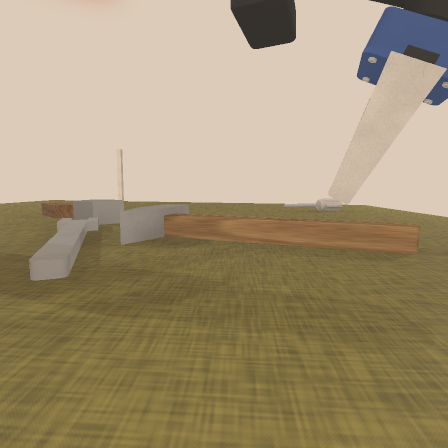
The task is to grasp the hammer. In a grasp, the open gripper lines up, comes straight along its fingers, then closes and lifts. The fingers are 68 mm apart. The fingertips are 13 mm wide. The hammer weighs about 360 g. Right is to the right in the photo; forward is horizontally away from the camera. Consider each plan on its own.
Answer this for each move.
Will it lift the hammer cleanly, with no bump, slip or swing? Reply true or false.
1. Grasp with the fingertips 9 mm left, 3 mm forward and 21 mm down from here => false
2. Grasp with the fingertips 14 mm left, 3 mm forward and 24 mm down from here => false
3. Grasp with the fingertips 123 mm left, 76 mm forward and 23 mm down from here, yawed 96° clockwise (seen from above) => true
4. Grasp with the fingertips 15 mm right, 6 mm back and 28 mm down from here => false
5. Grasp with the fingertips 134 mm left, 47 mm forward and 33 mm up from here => false
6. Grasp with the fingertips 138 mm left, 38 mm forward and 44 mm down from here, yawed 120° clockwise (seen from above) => false
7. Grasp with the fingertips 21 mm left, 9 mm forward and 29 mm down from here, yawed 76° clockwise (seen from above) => false
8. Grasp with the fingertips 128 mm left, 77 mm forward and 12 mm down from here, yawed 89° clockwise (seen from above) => true
